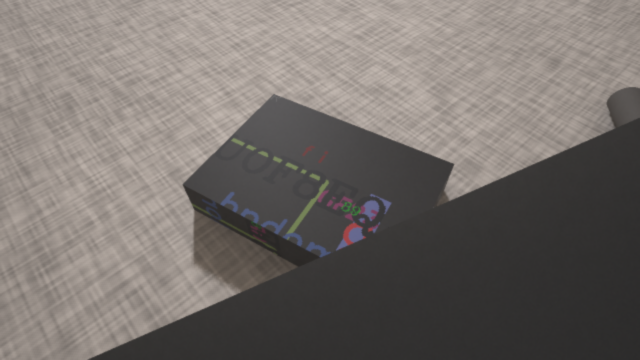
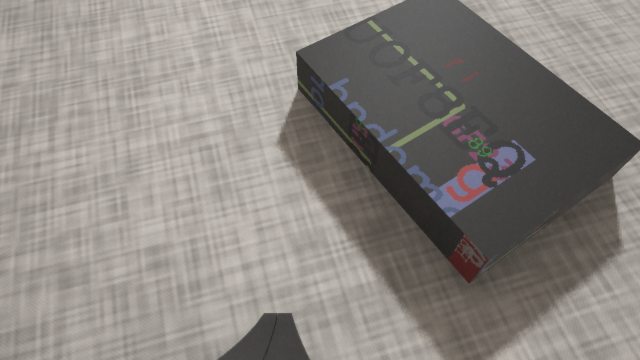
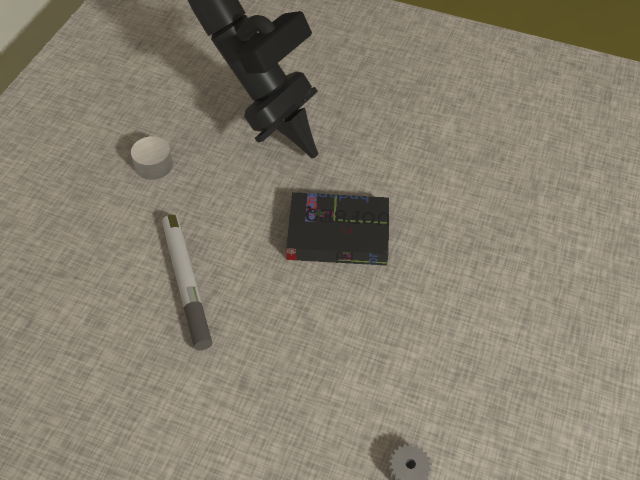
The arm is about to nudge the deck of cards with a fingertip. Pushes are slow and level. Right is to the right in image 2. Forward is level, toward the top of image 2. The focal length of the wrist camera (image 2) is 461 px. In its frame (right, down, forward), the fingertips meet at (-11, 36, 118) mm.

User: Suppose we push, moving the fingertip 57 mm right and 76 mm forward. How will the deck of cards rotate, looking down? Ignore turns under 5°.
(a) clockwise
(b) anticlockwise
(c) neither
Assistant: c

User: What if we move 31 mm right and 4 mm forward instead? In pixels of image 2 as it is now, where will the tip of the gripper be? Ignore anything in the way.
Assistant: (399, 305)
